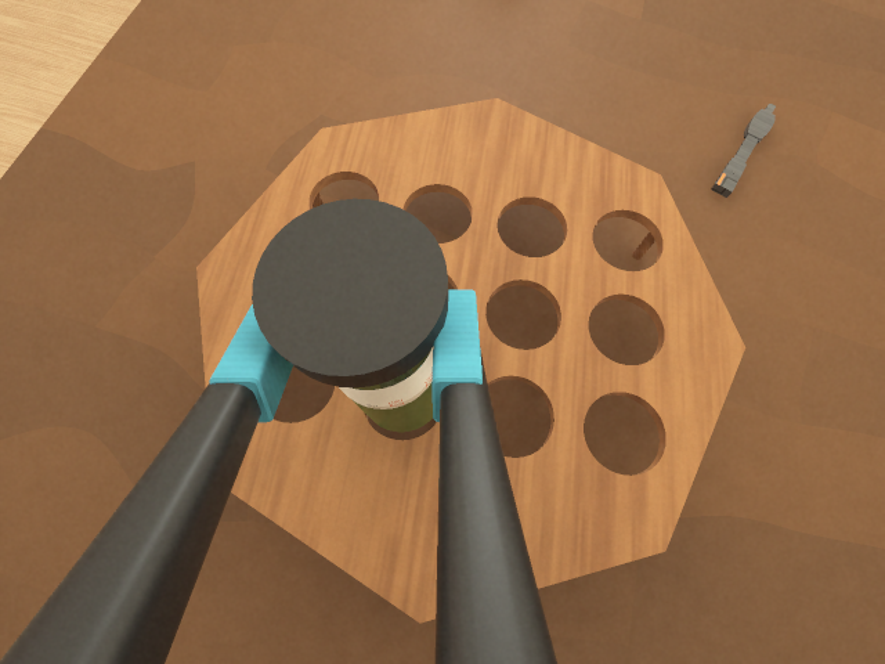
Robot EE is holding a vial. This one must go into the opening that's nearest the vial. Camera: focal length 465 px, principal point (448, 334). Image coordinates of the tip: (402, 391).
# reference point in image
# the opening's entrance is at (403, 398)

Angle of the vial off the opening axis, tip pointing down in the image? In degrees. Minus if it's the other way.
-0.4
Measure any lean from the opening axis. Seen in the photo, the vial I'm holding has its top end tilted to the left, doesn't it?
Yes
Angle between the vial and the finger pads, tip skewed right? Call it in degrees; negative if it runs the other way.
0.7
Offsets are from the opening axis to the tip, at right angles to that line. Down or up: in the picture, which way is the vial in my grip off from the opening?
up
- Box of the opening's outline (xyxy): [362, 359, 444, 440]
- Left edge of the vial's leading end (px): (366, 391)
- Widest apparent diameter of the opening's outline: 82 px
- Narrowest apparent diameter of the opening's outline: 79 px
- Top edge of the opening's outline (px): (404, 359)
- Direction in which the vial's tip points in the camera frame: [0.01, 0.34, 0.94]
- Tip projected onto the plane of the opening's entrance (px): (404, 396)
